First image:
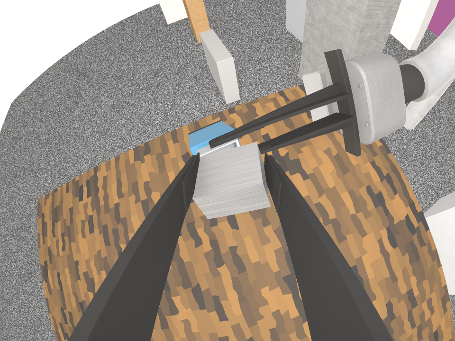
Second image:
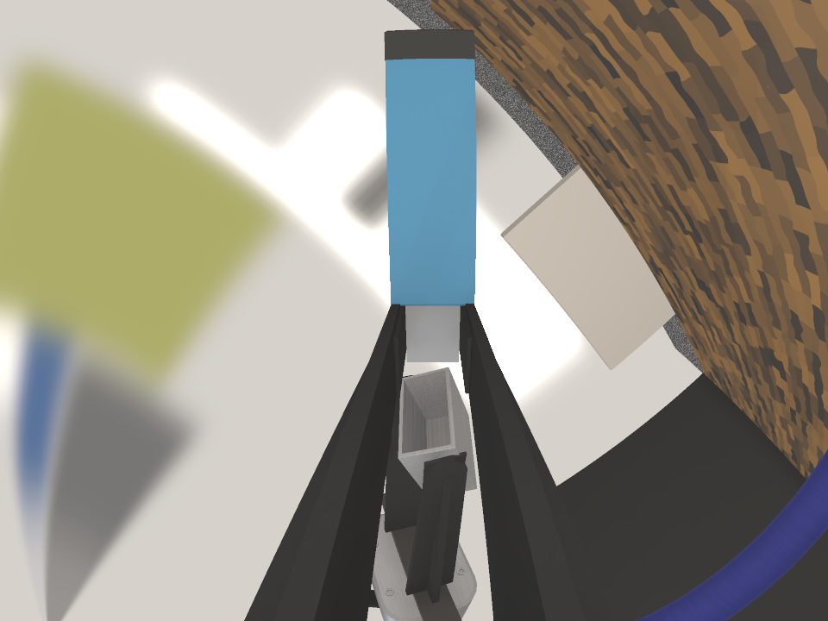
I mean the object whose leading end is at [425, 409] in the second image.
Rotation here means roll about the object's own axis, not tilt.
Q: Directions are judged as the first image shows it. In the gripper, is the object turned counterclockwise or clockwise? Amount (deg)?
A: counterclockwise, 19°
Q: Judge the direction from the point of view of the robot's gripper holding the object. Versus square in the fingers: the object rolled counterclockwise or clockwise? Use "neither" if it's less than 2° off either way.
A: counterclockwise
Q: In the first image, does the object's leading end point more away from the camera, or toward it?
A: away
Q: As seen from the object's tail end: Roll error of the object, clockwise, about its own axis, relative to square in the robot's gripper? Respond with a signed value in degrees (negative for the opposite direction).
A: -19
